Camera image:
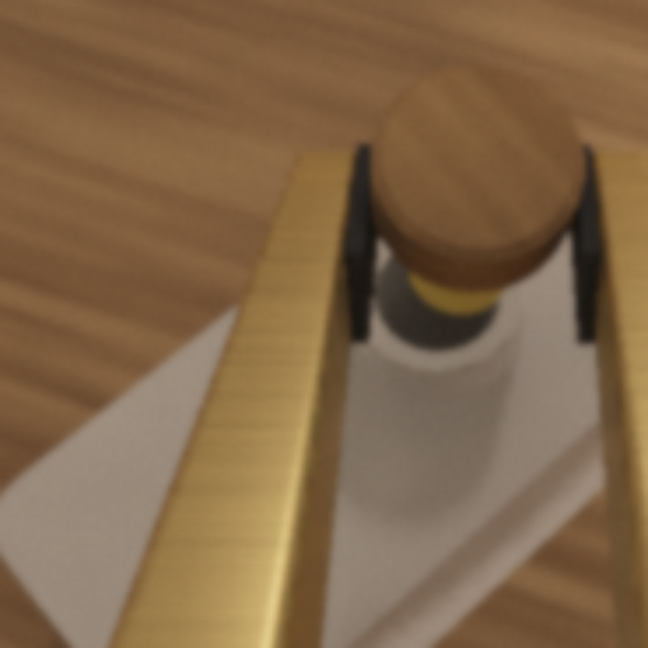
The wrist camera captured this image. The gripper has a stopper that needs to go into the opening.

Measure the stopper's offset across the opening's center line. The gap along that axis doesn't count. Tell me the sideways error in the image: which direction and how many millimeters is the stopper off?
Right, 3 mm
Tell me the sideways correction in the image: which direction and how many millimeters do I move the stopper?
Left, 3 mm
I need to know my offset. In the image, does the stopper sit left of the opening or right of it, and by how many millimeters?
Right of it, 3 mm
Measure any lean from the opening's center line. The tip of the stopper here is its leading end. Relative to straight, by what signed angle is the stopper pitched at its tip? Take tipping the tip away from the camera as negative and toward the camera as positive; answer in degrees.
-6°
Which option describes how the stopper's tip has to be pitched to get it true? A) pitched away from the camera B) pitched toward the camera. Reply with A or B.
B
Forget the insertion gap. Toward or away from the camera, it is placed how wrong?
Too much toward the camera
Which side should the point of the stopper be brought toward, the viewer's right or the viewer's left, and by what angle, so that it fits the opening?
The viewer's right, 4°
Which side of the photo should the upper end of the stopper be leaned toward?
The left.
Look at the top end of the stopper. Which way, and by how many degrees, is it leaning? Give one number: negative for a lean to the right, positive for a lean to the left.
-4°
